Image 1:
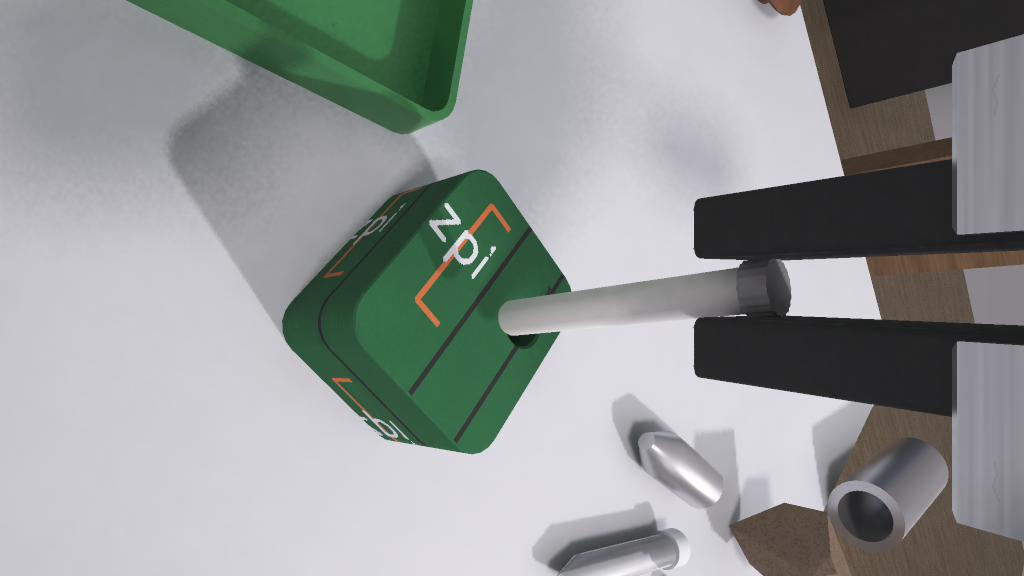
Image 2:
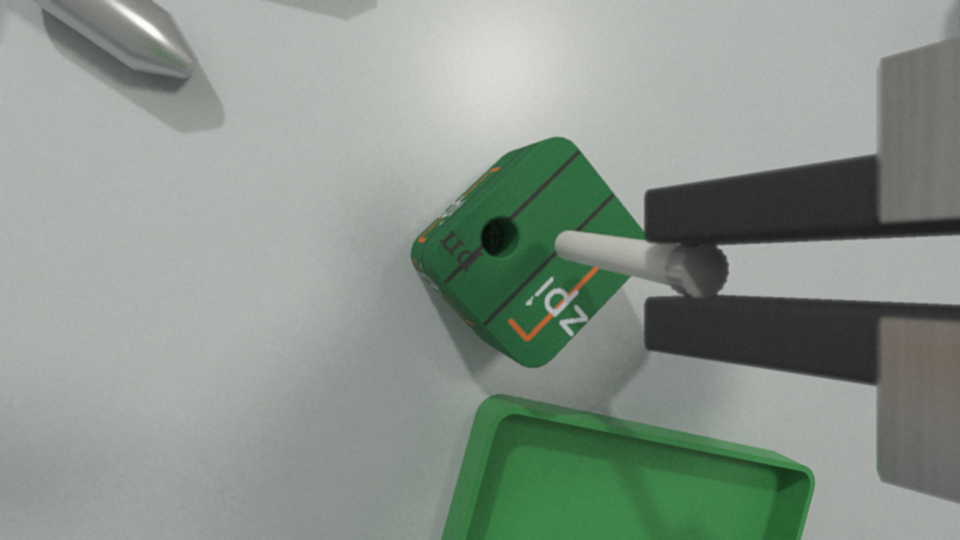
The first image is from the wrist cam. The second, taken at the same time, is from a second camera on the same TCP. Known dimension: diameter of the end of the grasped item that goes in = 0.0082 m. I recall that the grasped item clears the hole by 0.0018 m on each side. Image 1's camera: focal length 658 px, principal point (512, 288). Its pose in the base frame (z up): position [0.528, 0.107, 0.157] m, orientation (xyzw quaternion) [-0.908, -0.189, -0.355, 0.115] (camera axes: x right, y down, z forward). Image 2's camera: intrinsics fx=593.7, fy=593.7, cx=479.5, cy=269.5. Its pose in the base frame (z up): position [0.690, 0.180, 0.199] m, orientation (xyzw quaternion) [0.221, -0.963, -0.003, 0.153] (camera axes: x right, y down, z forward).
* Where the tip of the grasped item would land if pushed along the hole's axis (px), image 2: (550, 243)
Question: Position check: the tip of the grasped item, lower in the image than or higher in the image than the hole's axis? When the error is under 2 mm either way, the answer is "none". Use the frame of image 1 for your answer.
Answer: none
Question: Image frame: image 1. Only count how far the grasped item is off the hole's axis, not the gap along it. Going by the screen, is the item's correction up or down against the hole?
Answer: The correction is down on the screen.
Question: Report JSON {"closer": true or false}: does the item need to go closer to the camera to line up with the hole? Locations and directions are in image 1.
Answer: {"closer": false}
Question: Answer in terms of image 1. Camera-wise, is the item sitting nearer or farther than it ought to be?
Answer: nearer
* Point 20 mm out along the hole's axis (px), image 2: (526, 239)
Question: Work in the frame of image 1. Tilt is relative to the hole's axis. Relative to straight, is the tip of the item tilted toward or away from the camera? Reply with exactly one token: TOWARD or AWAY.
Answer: TOWARD
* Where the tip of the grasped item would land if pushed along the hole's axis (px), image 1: (477, 320)
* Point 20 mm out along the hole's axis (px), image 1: (582, 320)
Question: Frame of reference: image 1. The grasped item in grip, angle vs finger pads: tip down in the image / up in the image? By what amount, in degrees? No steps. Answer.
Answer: 7° down
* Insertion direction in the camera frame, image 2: [-0.29, -0.07, 0.95]
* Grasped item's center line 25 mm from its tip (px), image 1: (595, 308)
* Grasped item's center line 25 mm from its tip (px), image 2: (607, 252)
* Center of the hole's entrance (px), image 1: (523, 323)
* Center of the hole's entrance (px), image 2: (501, 238)
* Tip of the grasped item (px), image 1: (509, 318)
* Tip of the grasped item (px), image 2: (566, 245)
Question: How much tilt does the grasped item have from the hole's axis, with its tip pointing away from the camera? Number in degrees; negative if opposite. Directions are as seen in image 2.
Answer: 2
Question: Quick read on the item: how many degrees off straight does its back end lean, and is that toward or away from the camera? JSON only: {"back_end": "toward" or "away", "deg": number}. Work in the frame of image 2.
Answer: {"back_end": "toward", "deg": 2}
